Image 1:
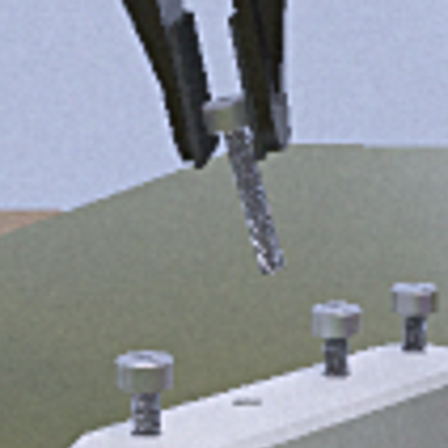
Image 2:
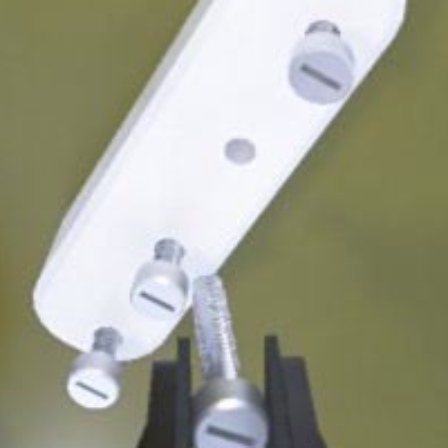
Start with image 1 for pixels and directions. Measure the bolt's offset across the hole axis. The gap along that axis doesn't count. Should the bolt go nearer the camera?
Yes

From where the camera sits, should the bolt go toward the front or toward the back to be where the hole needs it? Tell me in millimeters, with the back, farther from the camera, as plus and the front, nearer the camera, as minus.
-9 mm

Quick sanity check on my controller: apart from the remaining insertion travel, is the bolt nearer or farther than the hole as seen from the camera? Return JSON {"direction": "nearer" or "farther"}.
{"direction": "farther"}

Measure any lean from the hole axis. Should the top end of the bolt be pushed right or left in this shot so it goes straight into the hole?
Right.

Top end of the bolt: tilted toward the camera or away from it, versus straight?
Toward

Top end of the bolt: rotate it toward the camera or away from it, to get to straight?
Away

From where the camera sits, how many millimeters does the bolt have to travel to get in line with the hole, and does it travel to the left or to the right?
5 mm, to the left
